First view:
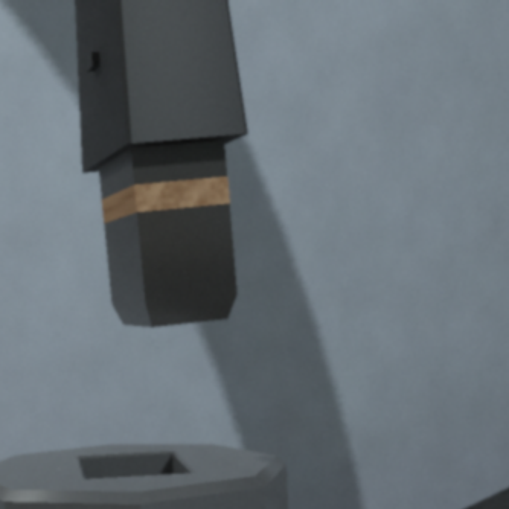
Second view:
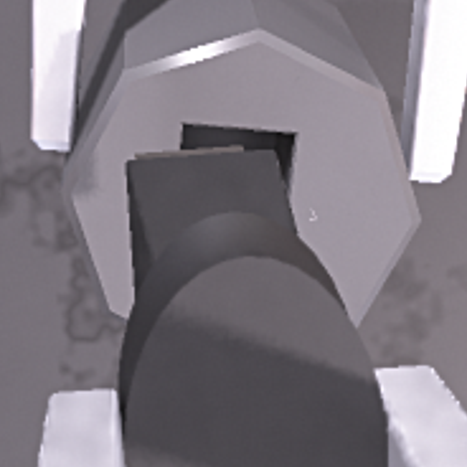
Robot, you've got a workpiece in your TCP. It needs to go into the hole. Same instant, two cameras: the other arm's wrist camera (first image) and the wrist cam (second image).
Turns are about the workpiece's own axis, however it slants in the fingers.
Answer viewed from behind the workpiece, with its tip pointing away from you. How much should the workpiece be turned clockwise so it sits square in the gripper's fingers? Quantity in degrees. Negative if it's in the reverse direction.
0.0
